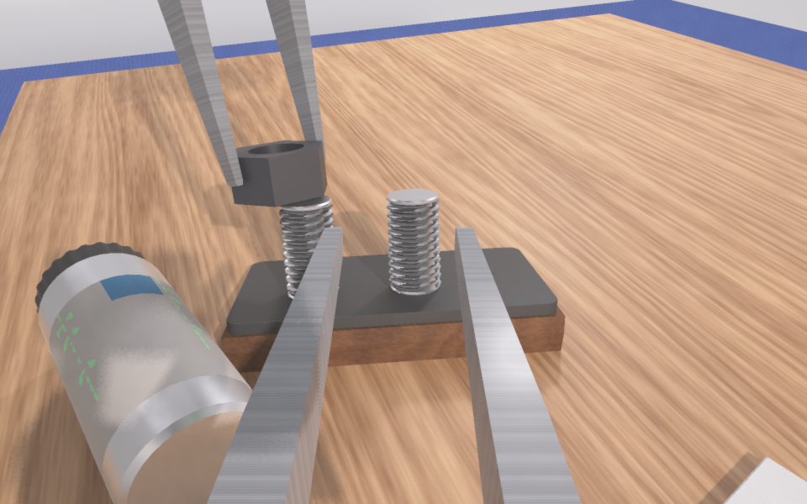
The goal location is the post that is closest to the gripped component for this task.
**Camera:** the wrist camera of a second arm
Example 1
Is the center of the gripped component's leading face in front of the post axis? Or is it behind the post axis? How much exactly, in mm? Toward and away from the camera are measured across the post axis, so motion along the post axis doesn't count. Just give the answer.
11.0 mm behind
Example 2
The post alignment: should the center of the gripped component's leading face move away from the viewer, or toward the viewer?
toward
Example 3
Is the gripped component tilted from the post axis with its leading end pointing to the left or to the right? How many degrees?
2.3 deg right
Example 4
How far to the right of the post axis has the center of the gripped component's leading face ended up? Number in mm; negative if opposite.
-9.2
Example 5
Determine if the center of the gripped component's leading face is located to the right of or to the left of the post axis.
left
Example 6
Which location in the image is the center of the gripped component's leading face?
(282, 194)
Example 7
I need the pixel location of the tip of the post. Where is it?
(304, 200)
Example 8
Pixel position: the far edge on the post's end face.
(303, 194)
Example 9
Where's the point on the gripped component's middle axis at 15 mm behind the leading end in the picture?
(277, 160)
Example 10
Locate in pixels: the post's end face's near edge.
(305, 206)
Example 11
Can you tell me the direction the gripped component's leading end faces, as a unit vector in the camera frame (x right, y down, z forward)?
[0.07, 0.94, 0.34]
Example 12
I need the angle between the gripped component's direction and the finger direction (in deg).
10.1
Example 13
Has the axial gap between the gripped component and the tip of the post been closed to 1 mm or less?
yes
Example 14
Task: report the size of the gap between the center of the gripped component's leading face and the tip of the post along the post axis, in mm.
0.9
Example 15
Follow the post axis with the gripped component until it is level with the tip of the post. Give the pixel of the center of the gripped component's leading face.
(283, 196)
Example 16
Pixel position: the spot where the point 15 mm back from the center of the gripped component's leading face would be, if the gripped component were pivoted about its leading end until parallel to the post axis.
(279, 160)
